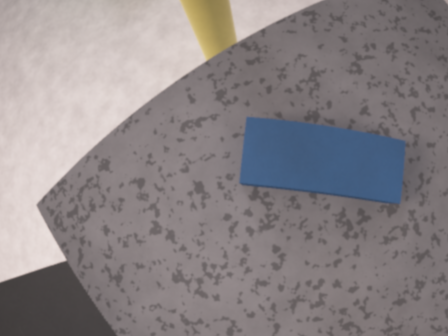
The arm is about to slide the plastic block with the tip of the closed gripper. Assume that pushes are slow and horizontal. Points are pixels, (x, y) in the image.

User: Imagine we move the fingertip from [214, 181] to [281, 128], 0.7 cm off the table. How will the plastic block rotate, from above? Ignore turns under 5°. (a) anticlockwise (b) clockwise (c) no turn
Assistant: b

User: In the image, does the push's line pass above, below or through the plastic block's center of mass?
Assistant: Above it

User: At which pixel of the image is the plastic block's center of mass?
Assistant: [323, 161]

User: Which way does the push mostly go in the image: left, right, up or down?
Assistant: right
